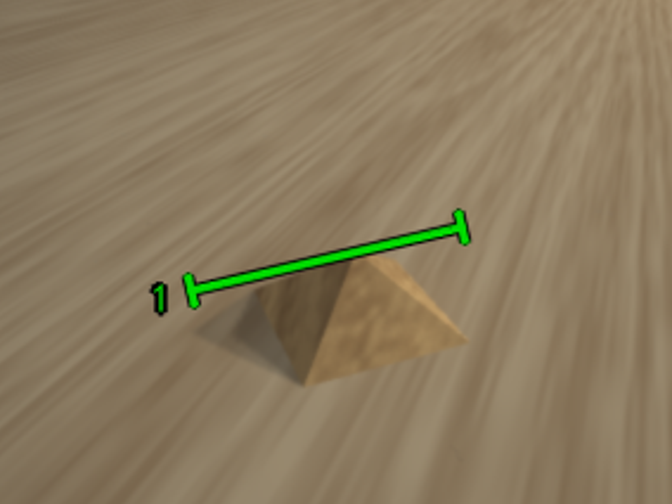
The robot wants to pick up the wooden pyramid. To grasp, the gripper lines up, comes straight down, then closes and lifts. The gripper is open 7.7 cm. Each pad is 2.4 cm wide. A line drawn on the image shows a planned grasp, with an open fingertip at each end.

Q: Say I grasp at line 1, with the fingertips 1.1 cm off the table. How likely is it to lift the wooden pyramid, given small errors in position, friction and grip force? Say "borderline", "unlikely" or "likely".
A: unlikely
